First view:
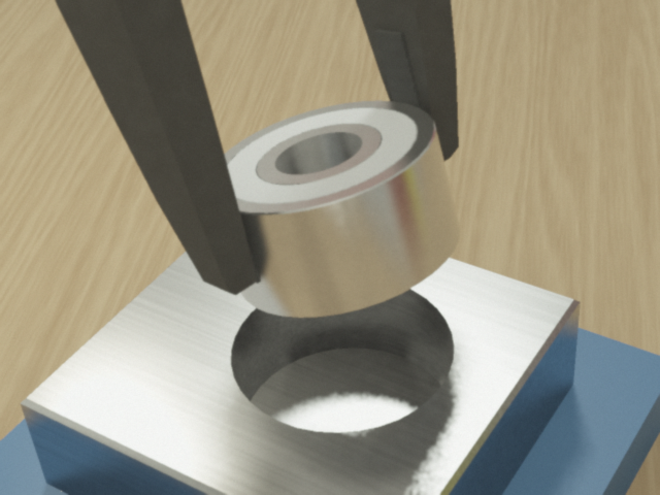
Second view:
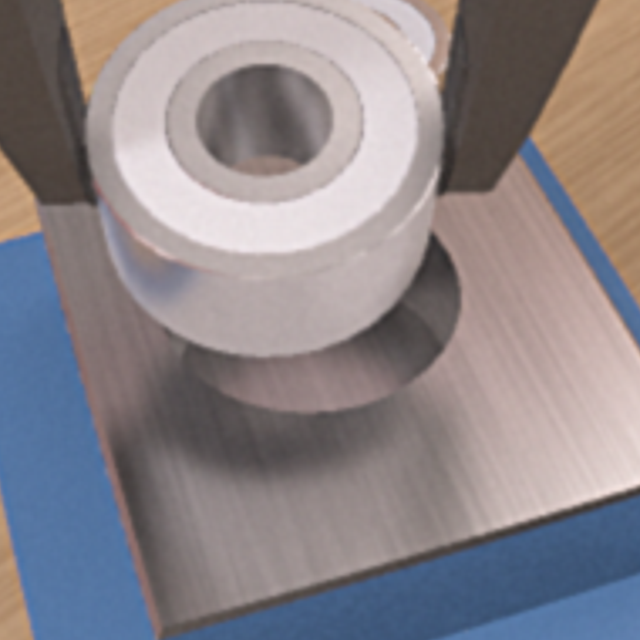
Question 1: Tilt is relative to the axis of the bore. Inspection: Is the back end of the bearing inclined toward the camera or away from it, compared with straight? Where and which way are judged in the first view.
The back end is inclined 11° away from the camera.
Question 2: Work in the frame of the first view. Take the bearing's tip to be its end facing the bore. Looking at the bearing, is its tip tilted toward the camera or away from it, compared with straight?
toward
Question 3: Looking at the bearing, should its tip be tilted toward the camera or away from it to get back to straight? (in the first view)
away
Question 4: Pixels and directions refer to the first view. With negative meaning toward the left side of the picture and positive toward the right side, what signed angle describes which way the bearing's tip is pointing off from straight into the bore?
+11°
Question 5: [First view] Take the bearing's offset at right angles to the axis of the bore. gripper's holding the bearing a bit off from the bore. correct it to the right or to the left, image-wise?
to the left
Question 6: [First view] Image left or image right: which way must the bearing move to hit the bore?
Image left
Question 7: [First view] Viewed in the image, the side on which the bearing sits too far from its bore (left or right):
Right
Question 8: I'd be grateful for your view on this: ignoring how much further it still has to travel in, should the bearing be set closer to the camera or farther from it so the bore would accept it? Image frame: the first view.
closer
